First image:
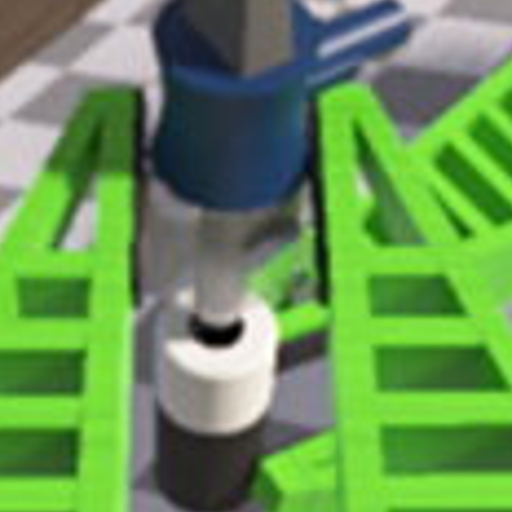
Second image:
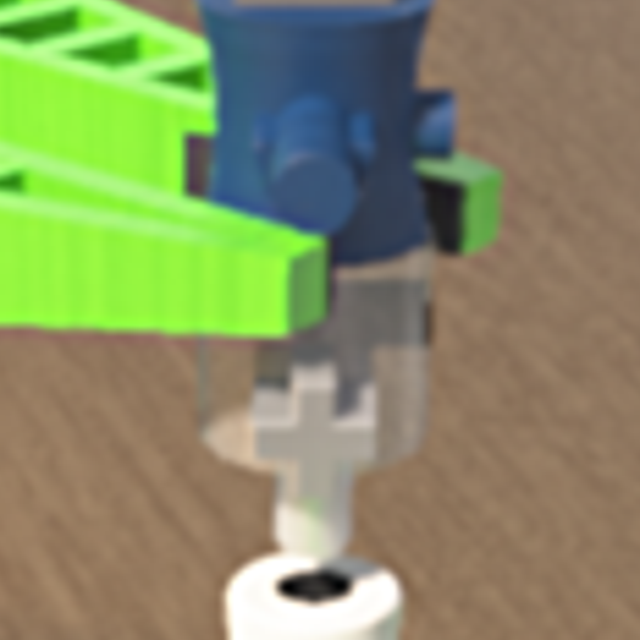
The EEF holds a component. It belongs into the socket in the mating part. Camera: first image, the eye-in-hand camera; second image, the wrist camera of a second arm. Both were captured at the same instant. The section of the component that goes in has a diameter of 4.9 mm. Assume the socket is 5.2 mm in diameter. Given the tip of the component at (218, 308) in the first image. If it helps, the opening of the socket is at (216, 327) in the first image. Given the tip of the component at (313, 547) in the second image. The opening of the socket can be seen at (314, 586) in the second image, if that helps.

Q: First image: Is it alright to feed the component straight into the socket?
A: Yes. It's lined up and straight, so guide it straight in.
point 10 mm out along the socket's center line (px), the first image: (221, 258)
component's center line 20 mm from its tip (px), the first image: (228, 161)
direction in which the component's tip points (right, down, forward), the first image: [-0.05, 0.69, 0.72]
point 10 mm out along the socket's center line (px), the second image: (314, 445)
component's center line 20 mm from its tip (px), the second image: (314, 246)
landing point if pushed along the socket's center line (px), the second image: (313, 586)
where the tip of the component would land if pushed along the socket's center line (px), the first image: (217, 327)
